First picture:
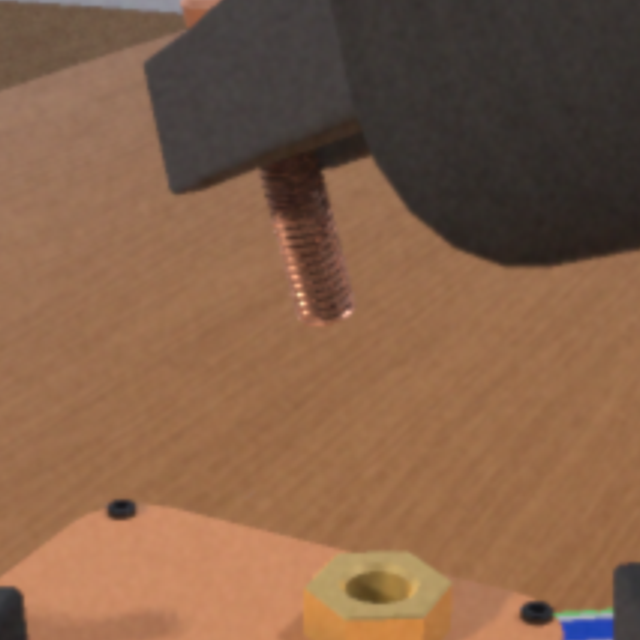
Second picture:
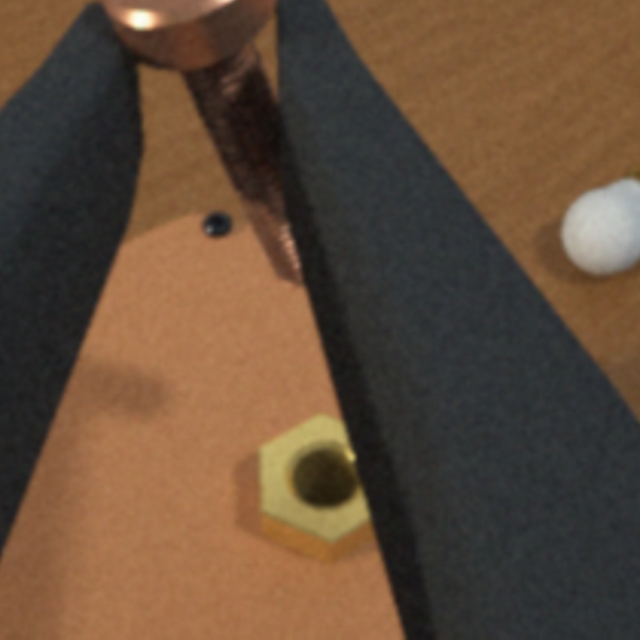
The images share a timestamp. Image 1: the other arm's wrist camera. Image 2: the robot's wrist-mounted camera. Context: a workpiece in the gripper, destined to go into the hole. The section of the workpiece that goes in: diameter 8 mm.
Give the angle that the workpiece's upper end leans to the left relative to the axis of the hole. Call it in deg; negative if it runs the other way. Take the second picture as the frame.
15
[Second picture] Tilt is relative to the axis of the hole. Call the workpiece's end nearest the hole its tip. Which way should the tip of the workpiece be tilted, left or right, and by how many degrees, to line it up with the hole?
Left, 15 degrees
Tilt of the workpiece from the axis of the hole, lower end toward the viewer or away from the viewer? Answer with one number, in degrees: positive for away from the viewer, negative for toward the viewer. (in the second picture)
-1
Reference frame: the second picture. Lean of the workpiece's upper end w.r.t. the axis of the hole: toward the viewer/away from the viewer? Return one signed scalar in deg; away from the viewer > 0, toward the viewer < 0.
1
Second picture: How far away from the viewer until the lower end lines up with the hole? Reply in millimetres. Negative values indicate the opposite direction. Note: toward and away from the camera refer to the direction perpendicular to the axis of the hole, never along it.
-10
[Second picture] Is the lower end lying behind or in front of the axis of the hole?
behind
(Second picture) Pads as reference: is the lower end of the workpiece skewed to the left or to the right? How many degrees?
right, 14 degrees
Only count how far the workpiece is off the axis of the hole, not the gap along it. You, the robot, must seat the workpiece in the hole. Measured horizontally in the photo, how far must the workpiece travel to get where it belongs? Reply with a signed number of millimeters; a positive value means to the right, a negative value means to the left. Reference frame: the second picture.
+3 mm
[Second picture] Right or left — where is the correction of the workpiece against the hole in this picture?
Right
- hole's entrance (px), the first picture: (378, 582)
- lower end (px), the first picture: (327, 312)
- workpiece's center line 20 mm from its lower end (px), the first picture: (291, 173)
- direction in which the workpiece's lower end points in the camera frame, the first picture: [0.21, 0.84, 0.50]
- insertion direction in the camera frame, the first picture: [-0.02, 0.91, 0.42]
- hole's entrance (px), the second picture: (325, 475)
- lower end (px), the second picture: (305, 262)
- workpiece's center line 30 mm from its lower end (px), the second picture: (227, 82)
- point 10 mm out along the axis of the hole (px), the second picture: (327, 441)
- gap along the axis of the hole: 36 mm
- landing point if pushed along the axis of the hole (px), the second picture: (306, 414)
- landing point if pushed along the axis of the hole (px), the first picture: (326, 557)
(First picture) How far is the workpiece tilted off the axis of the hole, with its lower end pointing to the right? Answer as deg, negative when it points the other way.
13
